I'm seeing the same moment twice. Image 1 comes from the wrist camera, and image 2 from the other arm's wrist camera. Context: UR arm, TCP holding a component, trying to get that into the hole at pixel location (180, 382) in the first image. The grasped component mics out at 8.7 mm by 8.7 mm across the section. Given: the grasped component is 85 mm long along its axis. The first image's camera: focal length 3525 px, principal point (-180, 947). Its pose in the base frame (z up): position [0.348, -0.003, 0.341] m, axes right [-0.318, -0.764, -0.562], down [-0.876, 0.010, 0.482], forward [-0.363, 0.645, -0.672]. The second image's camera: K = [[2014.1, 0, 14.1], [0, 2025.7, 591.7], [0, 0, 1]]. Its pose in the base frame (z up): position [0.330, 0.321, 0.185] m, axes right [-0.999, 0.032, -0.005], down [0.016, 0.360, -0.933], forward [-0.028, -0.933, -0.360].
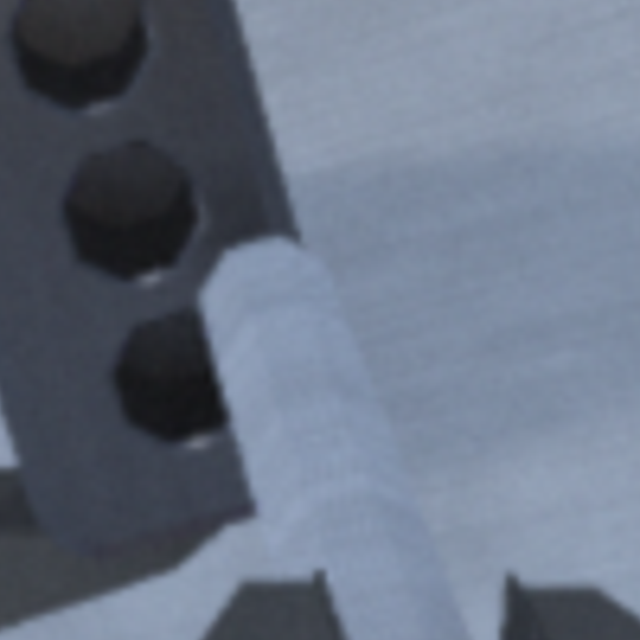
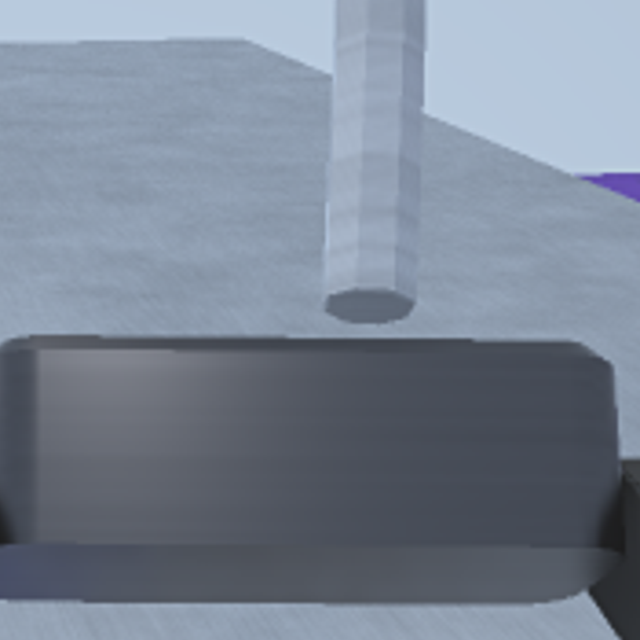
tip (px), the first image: (267, 301)
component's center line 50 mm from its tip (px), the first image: (360, 584)
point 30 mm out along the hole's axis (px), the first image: (202, 510)
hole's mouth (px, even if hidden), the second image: (456, 379)
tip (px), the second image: (368, 308)
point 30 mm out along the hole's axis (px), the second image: (443, 79)
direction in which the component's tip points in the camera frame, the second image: [-0.08, 0.97, -0.23]
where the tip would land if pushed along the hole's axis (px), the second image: (371, 403)
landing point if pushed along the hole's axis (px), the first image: (257, 267)

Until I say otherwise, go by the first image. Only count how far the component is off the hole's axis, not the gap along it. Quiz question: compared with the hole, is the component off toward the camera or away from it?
Toward it

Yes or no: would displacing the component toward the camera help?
No

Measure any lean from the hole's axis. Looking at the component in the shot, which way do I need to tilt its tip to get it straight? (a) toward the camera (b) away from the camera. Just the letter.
b

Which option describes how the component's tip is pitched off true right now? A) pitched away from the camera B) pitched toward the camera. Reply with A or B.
B
